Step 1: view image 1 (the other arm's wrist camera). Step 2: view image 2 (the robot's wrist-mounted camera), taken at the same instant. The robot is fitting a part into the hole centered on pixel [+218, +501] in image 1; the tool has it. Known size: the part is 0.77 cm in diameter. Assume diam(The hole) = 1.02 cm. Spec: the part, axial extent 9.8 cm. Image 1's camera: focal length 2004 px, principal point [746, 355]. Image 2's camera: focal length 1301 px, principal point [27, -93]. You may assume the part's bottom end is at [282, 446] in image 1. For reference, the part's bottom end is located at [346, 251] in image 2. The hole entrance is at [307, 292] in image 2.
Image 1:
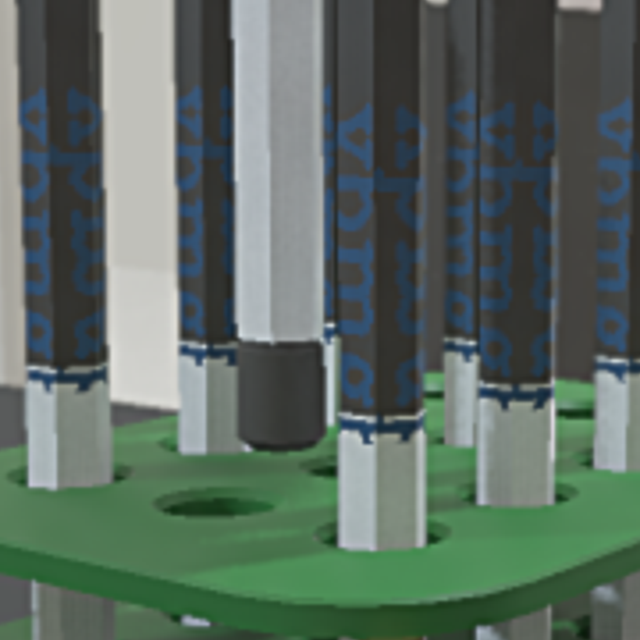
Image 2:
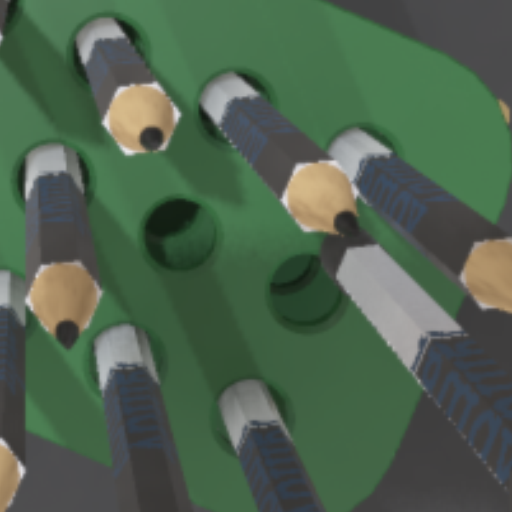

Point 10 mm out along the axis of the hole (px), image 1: [217, 393]
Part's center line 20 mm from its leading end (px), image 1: [280, 220]
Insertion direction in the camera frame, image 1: [-0.03, 0.99, 0.16]
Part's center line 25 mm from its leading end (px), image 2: [400, 311]
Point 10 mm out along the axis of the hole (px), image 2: [324, 315]
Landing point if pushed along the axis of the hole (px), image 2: [335, 239]
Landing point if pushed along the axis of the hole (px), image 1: [282, 516]

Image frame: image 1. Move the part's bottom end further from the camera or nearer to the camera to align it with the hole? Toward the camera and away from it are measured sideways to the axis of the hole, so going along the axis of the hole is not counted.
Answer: Further

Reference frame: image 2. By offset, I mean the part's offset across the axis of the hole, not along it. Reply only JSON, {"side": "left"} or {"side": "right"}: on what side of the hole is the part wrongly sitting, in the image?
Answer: {"side": "right"}

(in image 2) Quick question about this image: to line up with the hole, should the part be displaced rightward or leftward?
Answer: It should be displaced leftward.
